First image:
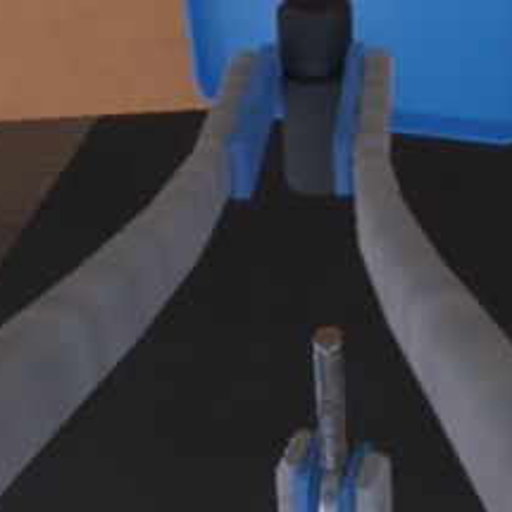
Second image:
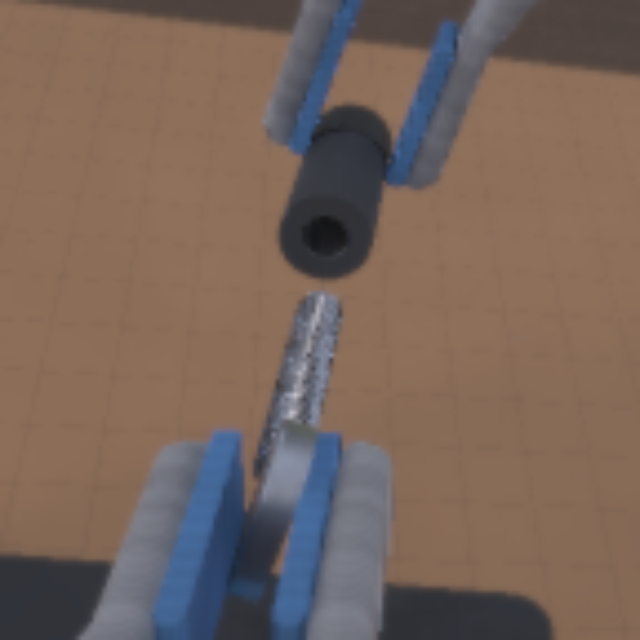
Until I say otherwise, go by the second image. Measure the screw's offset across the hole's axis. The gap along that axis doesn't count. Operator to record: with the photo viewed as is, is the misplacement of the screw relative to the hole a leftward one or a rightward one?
Rightward
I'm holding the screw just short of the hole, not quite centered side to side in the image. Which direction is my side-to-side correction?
Leftward.
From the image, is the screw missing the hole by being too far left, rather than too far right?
No
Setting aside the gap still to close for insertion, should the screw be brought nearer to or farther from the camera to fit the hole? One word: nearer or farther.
farther
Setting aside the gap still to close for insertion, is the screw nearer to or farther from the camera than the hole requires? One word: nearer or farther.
nearer
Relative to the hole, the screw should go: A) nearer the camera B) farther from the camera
B
